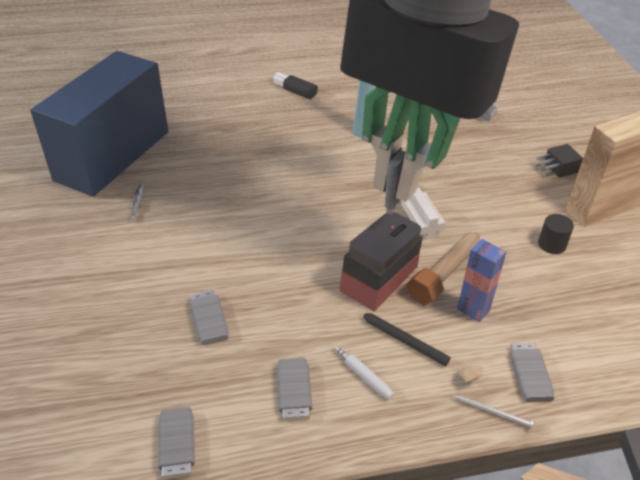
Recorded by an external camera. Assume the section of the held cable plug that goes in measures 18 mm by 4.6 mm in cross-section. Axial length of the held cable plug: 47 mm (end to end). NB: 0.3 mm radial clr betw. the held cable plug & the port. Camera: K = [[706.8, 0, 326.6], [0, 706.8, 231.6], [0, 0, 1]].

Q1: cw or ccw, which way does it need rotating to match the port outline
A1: cw
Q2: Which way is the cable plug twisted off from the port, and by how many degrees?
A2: Counterclockwise, 6.5°
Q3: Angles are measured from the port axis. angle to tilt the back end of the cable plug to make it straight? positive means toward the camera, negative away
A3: -5.2°
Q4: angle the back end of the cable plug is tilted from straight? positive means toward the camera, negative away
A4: +5.2°
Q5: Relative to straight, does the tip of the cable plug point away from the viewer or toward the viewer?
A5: away
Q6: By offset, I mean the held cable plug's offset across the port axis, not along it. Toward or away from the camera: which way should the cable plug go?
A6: Toward the camera
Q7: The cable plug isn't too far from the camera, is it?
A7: Yes, it is.
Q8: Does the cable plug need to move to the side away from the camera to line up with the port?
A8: No
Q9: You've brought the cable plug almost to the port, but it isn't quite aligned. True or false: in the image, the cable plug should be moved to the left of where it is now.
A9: False
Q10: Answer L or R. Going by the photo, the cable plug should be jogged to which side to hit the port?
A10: R
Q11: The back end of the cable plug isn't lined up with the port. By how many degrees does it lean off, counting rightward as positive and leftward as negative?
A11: -3.5°
